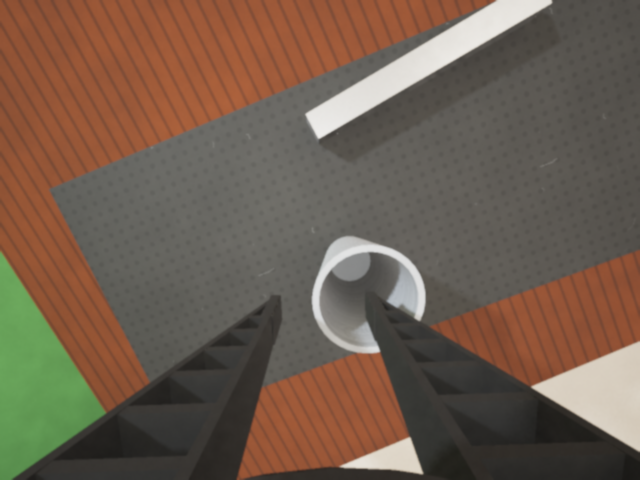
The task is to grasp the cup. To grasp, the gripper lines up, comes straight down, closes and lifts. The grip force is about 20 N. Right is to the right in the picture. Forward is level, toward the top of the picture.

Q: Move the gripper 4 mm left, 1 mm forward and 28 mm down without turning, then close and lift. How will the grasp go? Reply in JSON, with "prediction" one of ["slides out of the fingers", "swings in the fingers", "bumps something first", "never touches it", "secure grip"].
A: {"prediction": "secure grip"}
